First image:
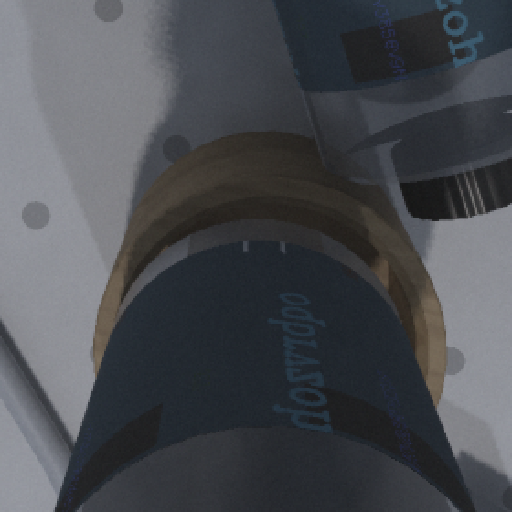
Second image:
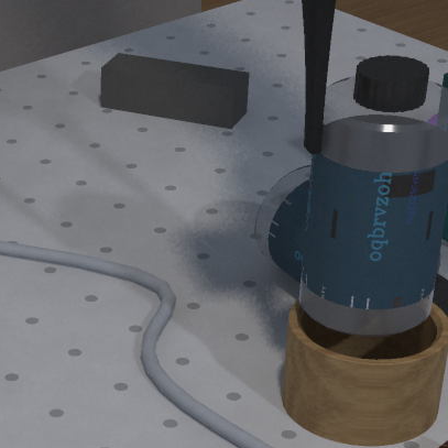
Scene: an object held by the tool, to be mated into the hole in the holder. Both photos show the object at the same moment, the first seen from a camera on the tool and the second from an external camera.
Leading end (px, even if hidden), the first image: (257,362)
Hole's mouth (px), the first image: (270,353)
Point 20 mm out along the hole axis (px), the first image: (273,405)
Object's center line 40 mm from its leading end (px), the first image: (261,491)
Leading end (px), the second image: (363,305)
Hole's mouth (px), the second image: (369,321)
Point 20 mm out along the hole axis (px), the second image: (374,279)
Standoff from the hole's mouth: 7 mm
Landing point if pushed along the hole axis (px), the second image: (362,320)
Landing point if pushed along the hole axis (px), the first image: (257,345)

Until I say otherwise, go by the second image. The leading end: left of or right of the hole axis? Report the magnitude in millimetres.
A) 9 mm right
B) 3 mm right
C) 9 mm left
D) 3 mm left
D

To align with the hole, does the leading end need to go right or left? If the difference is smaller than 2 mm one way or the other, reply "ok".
Right

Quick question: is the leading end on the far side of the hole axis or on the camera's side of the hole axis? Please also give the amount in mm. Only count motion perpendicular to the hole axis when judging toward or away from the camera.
0 mm
